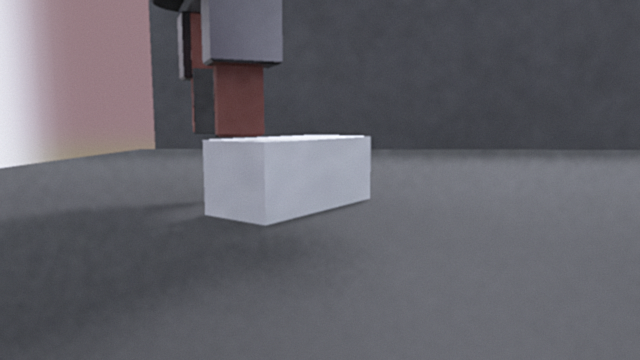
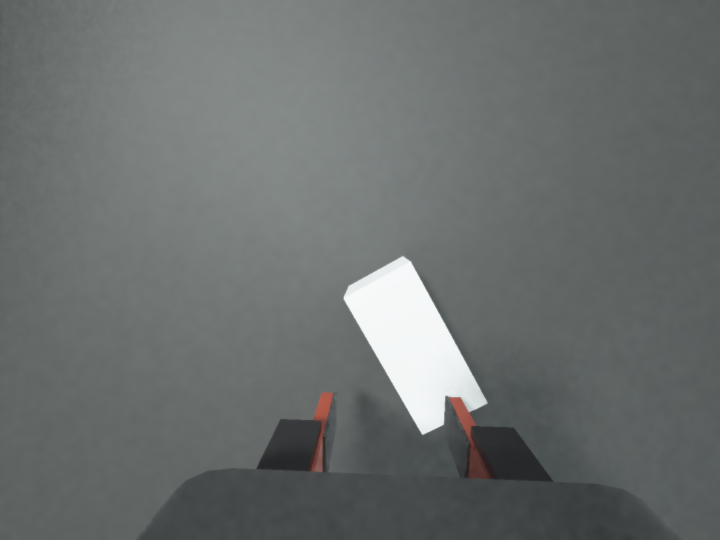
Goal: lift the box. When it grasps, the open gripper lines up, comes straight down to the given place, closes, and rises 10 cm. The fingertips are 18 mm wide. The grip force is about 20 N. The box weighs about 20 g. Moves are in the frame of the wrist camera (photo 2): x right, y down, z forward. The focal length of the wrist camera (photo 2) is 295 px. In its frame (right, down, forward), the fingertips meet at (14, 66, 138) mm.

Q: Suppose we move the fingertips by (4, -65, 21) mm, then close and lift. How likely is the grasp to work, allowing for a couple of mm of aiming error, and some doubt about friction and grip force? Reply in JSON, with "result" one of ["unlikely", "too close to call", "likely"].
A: {"result": "too close to call"}

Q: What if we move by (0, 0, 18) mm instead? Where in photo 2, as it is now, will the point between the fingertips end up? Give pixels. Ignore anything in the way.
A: (386, 394)
